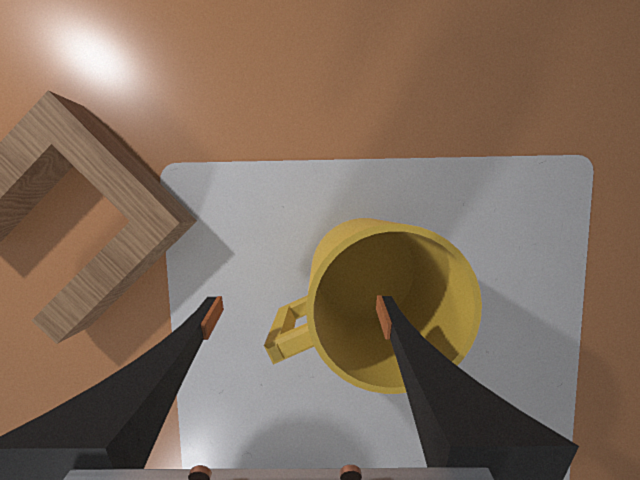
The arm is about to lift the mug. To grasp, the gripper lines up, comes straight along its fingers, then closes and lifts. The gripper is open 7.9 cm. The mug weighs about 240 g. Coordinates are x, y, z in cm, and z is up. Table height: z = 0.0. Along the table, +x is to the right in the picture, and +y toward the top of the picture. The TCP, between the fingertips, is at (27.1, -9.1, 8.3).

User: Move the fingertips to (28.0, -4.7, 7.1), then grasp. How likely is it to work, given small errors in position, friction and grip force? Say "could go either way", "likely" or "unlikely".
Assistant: unlikely

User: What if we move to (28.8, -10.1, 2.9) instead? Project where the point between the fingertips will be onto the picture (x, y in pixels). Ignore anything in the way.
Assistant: (328, 291)

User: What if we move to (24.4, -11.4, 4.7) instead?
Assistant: (261, 318)

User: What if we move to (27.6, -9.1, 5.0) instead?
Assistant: (310, 285)
